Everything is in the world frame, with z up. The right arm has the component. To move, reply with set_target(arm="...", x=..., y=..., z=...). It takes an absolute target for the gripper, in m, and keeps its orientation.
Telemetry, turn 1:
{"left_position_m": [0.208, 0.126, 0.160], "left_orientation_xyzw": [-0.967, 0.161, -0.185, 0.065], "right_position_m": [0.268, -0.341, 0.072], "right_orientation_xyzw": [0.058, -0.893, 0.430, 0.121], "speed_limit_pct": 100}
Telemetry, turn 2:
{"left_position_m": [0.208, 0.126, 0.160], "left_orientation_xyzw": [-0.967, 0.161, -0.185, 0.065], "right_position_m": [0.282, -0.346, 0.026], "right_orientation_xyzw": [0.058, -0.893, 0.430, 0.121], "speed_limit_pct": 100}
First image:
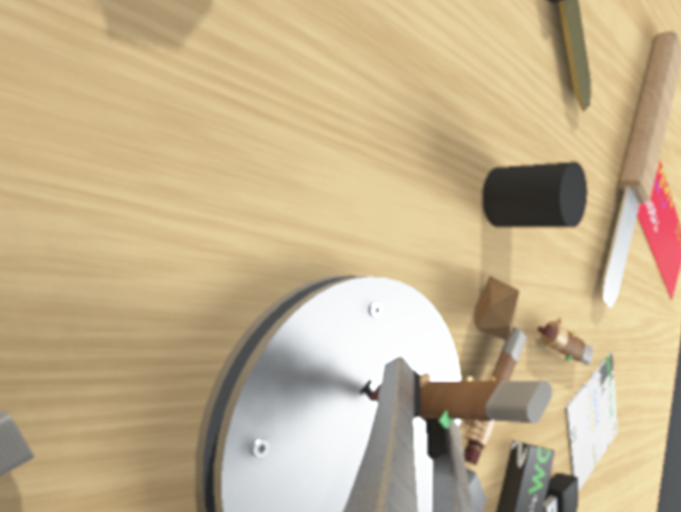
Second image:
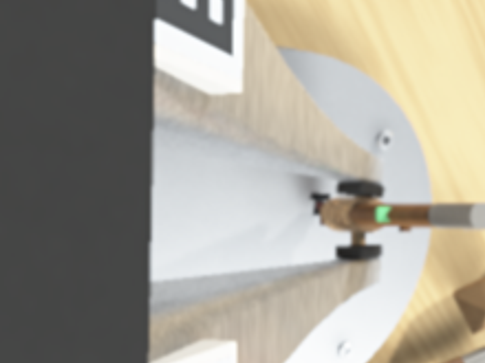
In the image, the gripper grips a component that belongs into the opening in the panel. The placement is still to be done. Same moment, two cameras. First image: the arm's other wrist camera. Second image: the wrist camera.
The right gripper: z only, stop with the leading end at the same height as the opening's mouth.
set_target(arm="right", x=0.282, y=-0.346, z=0.024)
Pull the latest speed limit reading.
100%
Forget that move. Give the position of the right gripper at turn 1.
[0.268, -0.341, 0.072]
